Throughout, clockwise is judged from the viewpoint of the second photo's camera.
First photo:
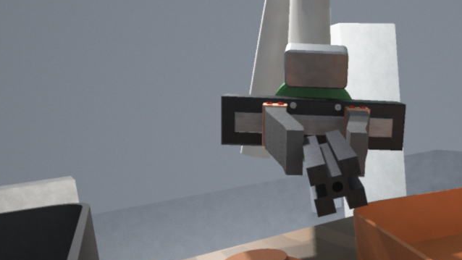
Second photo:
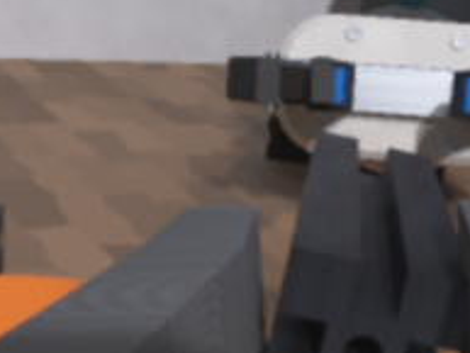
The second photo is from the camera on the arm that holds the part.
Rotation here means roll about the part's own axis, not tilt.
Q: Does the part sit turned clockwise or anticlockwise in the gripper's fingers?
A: clockwise

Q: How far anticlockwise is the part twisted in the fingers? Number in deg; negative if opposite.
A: -15

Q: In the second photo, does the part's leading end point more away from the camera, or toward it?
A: away
